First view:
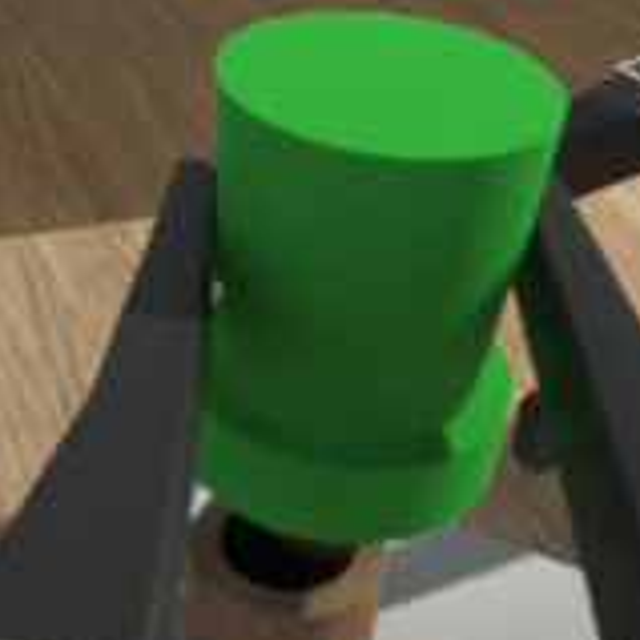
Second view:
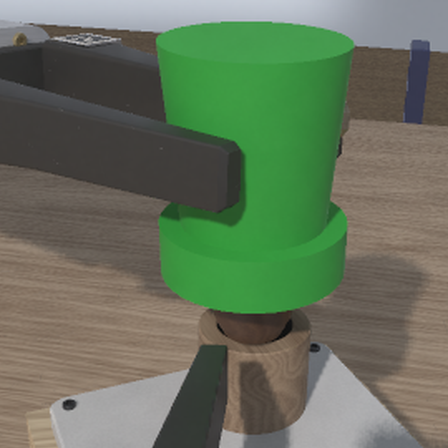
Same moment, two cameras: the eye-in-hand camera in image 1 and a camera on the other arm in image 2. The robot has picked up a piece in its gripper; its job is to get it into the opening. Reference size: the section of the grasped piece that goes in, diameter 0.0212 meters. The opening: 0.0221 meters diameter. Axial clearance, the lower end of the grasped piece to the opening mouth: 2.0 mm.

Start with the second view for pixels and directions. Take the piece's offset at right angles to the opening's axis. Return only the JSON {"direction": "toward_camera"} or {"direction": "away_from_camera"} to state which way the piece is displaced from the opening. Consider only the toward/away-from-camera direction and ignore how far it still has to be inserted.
{"direction": "toward_camera"}
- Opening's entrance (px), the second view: (254, 323)
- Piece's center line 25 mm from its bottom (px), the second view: (253, 248)
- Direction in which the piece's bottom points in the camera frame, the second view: [-0.02, 0.90, 0.43]
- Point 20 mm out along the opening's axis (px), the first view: (296, 451)
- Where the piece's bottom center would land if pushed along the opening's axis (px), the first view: (321, 532)
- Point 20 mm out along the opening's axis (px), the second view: (256, 260)

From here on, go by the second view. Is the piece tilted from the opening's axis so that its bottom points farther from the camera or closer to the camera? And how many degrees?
1.5 degrees farther
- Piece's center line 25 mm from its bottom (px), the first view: (341, 407)

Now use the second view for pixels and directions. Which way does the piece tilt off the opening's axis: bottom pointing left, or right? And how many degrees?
0.9 degrees right
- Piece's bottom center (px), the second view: (252, 328)
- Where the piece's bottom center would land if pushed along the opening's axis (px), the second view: (252, 334)
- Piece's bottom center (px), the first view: (322, 523)
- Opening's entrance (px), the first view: (287, 542)

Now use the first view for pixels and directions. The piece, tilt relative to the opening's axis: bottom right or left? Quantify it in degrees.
1.8 degrees left

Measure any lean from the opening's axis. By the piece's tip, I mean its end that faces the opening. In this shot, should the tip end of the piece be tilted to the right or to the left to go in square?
It should be tilted to the right.
